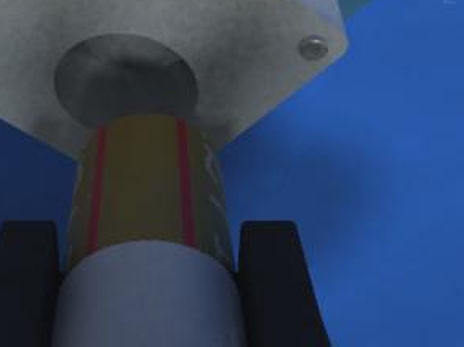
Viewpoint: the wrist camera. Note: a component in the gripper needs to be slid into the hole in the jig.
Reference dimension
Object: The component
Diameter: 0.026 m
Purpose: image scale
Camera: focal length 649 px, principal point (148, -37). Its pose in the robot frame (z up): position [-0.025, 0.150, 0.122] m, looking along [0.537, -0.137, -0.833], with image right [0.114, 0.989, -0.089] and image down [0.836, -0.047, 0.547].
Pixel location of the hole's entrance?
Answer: (125, 89)
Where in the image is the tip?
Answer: (148, 171)
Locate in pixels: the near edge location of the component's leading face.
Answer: (156, 112)
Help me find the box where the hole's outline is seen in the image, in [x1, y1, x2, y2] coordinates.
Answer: [54, 33, 198, 139]
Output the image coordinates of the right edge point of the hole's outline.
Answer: (197, 99)
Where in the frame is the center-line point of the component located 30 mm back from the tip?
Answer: (148, 320)
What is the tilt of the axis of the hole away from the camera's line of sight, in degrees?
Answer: 44.8 degrees
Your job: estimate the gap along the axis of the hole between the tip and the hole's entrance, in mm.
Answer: 14.4 mm
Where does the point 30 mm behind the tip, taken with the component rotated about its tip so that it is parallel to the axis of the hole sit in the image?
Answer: (130, 342)
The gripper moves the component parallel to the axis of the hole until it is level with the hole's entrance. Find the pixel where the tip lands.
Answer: (155, 112)
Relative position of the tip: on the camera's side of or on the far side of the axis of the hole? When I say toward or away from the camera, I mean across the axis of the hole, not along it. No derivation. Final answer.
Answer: far side
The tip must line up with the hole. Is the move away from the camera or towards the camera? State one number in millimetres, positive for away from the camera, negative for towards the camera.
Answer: -5.1
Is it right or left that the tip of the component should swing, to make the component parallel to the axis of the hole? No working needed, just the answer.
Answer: right
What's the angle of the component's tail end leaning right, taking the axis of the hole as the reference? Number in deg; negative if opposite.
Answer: 4.0
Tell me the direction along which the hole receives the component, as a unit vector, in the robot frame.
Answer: [0.00, 0.00, -1.00]
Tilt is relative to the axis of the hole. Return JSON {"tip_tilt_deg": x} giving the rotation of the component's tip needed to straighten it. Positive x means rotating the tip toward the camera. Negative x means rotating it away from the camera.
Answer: {"tip_tilt_deg": 10.2}
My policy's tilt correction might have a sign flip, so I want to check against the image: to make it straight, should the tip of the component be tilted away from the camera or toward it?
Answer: The tip should be tilted toward the camera.
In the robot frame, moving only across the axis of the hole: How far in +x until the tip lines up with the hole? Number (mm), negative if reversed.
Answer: -6.4
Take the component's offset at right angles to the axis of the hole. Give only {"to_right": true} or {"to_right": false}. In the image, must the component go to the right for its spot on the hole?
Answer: {"to_right": false}
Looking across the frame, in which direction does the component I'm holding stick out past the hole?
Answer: To the right.
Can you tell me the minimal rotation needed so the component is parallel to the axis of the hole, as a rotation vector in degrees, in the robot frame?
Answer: [6, 9, 0]
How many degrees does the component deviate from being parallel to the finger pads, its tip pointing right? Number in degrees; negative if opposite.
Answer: 0.0
